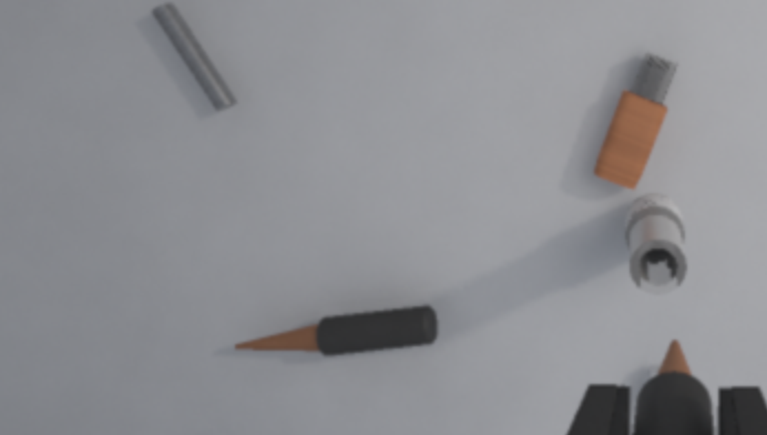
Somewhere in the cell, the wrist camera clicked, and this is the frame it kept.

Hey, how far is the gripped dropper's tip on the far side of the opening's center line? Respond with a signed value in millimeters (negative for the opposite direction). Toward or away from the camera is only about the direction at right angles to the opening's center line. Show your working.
Tip at (675, 344), opening at (658, 267)
Gap along the axis ≈ 47.3 mm
Pushed straight in, it lands at (666, 281)
Its miss has a component of 15.1 px away from the camera
Scale that way ≈ 3.3 px/mm
Offset = 15.1 / 3.3 = 4.6 mm
So: 4.6

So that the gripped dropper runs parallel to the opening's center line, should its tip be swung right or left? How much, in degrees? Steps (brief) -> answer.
Tip at (675, 344)
30 mm back along its center line: (674, 401)
If it were straight, that would be at (682, 404)
The difference has a component of 8.3 px left
At about 5.25 px/mm, that's 8.3 / 5.25 = 1.6 mm
Its tail end leans asin(1.6 / 30) = 3° that way, so its tip points right
So: left, 3 deg

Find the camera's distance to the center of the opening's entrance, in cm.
21.8 cm

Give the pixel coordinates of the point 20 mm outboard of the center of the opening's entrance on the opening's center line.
(660, 288)
